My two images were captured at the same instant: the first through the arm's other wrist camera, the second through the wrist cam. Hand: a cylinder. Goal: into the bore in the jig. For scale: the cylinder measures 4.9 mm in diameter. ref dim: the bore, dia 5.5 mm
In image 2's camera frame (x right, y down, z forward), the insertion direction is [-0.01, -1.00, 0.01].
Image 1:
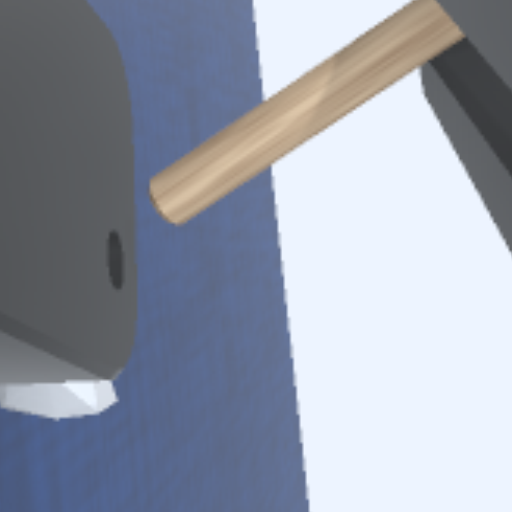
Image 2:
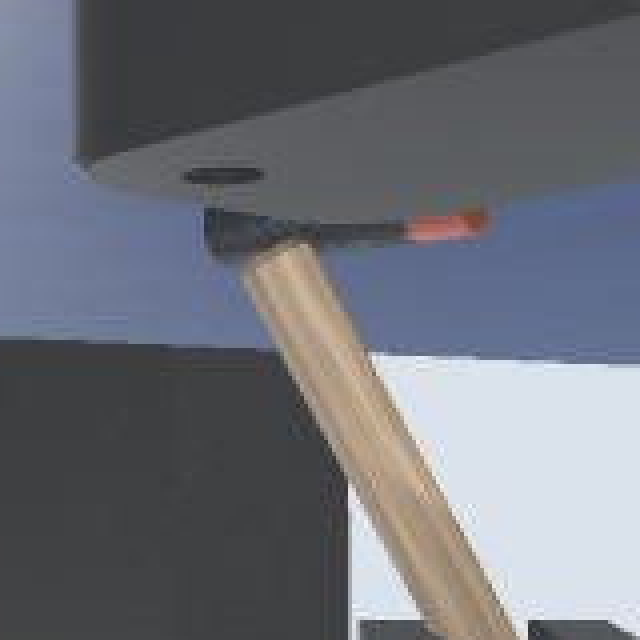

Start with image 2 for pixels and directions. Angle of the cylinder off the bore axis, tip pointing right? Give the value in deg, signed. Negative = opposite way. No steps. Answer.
-28

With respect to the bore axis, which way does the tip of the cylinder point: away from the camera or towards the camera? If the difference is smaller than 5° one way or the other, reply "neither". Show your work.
If it were straight, the cylinder would be seen about 80° from end-on
It's seen about 88° from end-on
Its back end leans 88 - 80 = 8° away from the camera, so its tip points towards the camera
Final answer: towards

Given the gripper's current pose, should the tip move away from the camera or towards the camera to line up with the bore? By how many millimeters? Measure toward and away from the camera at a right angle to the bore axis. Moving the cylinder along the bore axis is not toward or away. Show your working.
Image 2: tip at (268,251), bore at (223,176)
Image 1: tip at (160,205), bore at (115,260)
Let g be the gap along the axis, d the offset away from image 2's camera, and s the offset to the right in image 2
s ≈ 2.9 mm
In image 2 it looks 4.9 mm out along the axis: 0.98 g + 0.21 d = 4.9
In image 1 it looks -4.6 mm across the axis (down is positive): -0.57 d - 0.82 s = -4.6
Solving: g = 4.2 mm, d = 3.9 mm
Final answer: towards, 3.9 mm

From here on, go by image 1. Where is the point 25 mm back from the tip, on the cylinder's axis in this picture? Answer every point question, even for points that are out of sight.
(387,52)

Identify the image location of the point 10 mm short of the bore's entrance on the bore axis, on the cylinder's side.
(224,252)

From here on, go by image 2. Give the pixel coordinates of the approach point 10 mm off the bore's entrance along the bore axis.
(224,333)

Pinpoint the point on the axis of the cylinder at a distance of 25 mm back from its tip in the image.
(448,586)

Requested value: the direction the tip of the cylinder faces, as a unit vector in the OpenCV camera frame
[-0.48, -0.88, -0.04]

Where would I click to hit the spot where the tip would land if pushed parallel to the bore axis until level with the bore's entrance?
(268,187)

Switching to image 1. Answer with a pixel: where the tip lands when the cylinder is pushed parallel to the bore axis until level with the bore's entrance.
(116,208)

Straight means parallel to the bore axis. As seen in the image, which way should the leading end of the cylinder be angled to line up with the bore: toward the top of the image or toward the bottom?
top
